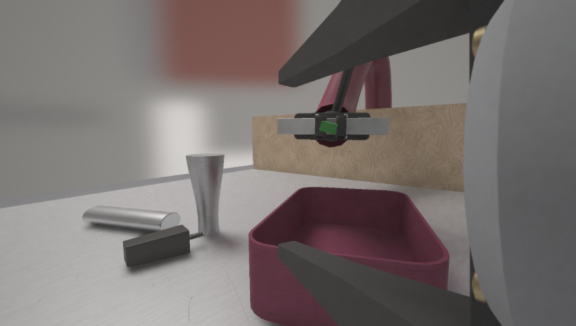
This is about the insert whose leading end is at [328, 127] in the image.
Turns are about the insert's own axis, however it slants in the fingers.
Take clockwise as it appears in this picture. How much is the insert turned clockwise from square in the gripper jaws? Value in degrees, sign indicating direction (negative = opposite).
16.0
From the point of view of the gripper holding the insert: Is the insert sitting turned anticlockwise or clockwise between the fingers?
anticlockwise
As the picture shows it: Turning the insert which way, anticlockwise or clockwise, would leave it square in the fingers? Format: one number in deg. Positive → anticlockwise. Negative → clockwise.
16.0
